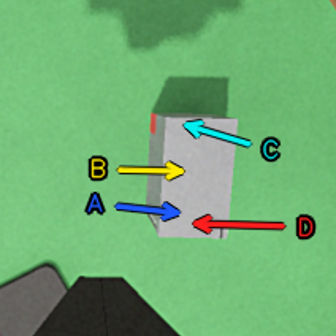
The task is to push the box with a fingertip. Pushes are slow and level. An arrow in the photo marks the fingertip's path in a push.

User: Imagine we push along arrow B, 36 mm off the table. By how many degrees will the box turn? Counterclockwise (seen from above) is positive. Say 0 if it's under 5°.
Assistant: 0
